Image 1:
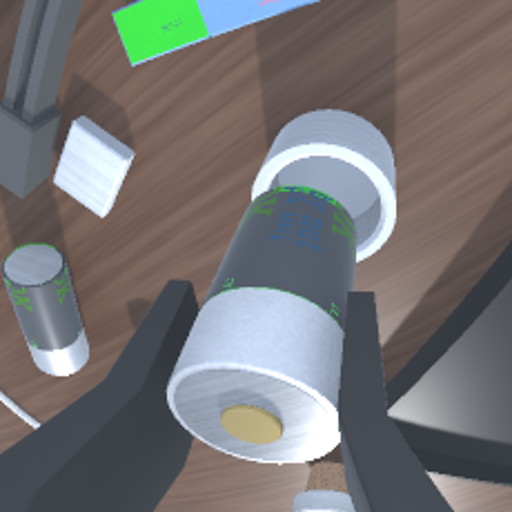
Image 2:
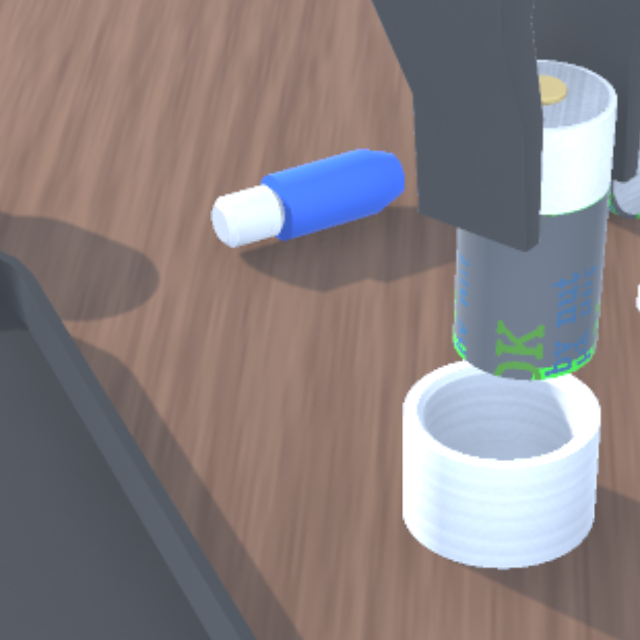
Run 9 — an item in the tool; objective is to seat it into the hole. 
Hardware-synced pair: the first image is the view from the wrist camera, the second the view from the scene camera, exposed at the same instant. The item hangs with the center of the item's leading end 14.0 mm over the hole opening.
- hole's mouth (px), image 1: (322, 210)
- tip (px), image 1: (298, 235)

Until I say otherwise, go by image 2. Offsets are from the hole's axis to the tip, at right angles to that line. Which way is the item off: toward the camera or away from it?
Away from the camera, 2.1 mm.

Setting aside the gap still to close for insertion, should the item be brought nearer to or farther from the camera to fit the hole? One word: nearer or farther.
nearer
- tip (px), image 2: (524, 341)
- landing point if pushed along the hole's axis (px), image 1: (307, 203)
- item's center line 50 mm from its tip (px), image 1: (252, 421)
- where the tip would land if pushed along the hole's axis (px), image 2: (521, 405)
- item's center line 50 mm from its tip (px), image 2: (540, 93)
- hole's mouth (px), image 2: (501, 410)

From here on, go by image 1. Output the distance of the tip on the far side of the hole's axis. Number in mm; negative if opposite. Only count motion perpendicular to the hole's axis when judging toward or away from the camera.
-0.9
